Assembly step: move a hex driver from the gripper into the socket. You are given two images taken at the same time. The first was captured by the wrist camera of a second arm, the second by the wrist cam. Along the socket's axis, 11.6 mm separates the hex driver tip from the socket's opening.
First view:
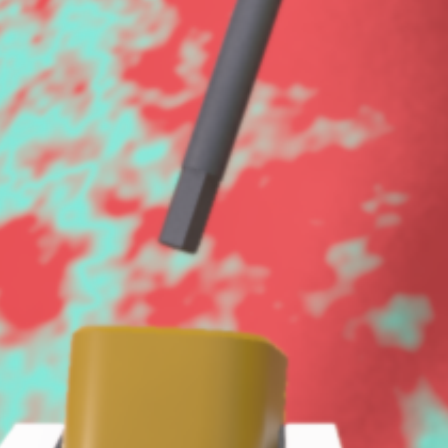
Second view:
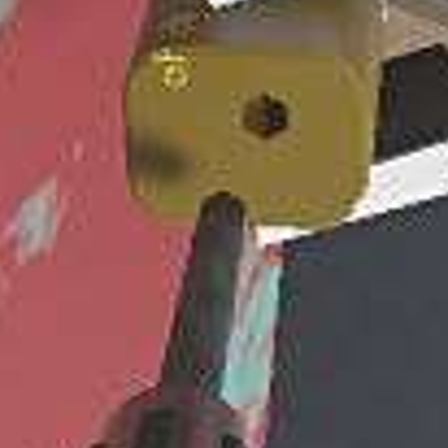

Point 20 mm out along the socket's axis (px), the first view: [220, 178]
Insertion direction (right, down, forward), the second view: [0.04, -0.53, 0.85]

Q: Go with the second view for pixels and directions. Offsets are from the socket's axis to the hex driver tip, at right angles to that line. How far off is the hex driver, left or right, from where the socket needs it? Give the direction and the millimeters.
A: 2 mm left
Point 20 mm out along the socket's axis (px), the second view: [245, 208]
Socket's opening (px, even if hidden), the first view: [209, 340]
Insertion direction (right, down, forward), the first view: [-0.06, 0.99, -0.13]
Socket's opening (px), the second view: [263, 118]
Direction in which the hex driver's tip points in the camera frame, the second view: [-0.03, -0.28, 0.96]
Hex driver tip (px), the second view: [223, 212]

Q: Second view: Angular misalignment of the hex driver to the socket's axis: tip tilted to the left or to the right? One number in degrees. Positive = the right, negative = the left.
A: 0

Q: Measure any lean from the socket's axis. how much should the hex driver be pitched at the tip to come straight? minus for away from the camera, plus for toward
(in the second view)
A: +16°
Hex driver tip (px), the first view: [176, 249]
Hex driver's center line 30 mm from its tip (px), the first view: [251, 23]
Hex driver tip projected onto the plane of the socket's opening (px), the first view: [169, 341]

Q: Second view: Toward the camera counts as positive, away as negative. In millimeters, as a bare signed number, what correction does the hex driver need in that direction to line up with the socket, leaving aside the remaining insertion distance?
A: 6

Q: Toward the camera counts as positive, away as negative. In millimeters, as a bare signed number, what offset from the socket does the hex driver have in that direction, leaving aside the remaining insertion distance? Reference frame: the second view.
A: -6
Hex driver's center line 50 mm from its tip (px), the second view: [195, 358]
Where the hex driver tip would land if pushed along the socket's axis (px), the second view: [234, 161]
